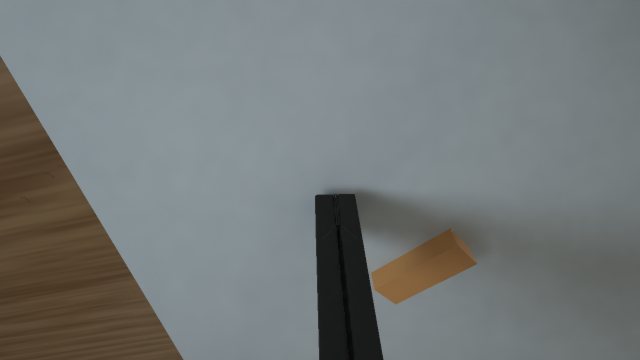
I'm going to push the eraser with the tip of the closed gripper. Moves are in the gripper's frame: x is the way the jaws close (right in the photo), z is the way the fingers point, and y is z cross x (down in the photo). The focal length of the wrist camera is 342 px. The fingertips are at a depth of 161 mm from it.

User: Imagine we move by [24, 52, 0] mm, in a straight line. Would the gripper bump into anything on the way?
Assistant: Yes.

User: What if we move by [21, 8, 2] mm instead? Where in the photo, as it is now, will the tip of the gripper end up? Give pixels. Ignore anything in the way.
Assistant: [375, 220]

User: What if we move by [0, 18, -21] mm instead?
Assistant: [336, 274]

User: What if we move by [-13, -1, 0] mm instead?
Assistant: [307, 211]
